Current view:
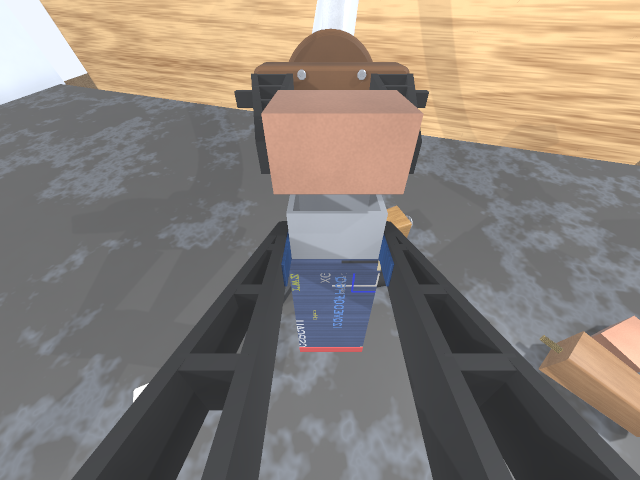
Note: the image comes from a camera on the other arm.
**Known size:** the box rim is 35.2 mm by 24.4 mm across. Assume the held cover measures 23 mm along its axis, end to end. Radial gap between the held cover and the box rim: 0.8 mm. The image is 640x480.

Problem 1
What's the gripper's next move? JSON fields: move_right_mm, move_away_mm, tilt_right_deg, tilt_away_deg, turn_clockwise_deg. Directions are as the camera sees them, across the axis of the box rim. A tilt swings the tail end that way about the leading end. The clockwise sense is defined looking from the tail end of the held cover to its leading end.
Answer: {"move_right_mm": 0.0, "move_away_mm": 0.0, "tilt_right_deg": 0, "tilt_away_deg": 0, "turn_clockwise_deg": 0}
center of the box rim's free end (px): x=335, y=195
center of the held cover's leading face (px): x=336, y=173
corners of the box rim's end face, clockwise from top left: x=292, y=179, x=376, y=179, x=387, y=213, x=286, y=213
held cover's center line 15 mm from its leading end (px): x=338, y=129
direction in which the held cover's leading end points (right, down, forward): [0.00, 0.75, 0.66]
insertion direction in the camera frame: [0.00, 0.75, 0.66]
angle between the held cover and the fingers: 90 degrees
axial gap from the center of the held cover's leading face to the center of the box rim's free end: 0.89 cm
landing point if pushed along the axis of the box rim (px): x=335, y=195
